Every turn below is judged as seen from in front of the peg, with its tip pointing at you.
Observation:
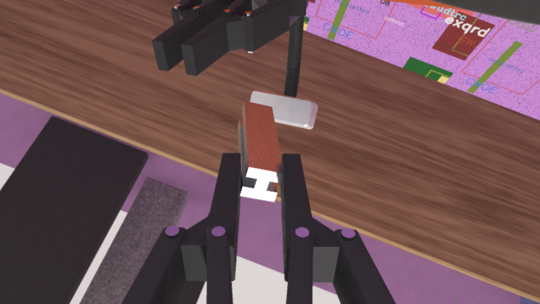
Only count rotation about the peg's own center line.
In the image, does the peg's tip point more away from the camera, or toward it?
away

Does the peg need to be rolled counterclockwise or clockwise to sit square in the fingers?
clockwise
